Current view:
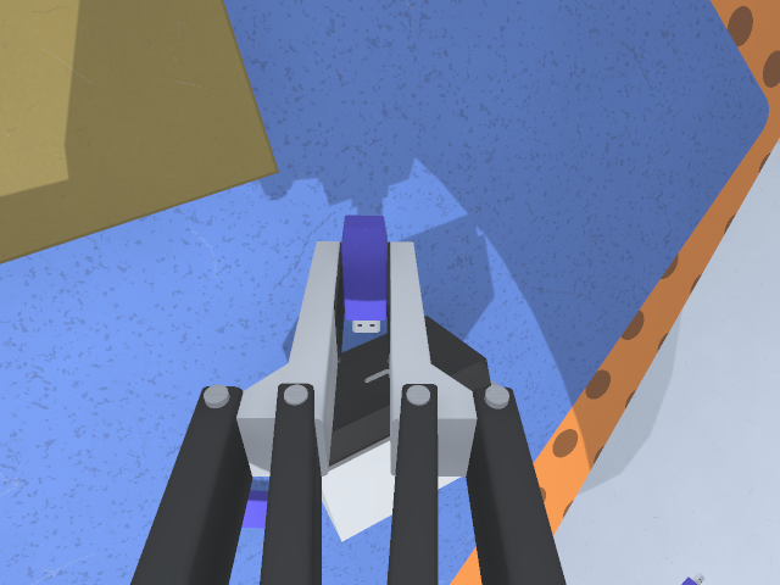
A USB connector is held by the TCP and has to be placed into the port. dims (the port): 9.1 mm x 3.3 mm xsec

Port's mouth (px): (378, 375)
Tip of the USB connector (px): (366, 330)
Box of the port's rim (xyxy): [365, 369, 391, 382]
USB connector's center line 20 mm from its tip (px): (365, 278)
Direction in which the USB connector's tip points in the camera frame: [-0.01, 0.75, 0.66]
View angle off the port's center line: 57°
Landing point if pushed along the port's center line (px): (379, 377)

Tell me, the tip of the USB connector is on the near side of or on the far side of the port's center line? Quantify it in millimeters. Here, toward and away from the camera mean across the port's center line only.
1 mm to the near side

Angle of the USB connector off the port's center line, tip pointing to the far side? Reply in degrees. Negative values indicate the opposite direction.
18

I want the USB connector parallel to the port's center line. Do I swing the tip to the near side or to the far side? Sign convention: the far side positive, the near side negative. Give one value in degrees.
-18

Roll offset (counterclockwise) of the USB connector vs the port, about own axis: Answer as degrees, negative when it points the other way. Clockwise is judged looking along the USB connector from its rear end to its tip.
-26

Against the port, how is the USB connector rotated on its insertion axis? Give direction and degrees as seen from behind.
Clockwise 26°

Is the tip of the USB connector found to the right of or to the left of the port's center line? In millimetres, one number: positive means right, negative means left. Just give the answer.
0
